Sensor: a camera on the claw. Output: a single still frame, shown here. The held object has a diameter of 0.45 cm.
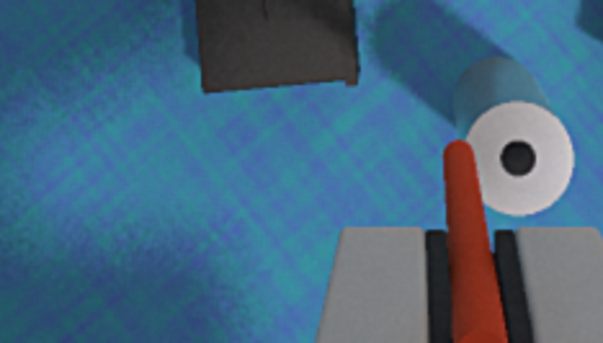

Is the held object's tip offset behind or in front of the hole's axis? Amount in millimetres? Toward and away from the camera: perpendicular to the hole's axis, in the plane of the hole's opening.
in front, 4.1 mm

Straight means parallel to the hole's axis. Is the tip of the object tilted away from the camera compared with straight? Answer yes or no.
yes

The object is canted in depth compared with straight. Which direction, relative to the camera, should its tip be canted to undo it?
Toward the camera
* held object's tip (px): [458, 156]
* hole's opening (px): [518, 158]
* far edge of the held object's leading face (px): [463, 172]
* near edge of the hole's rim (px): [513, 140]
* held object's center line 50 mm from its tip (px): [477, 320]
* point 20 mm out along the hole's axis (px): [537, 209]
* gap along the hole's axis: 4.9 mm
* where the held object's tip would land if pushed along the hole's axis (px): [456, 145]
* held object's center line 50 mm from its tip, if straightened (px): [490, 336]
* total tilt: 2°
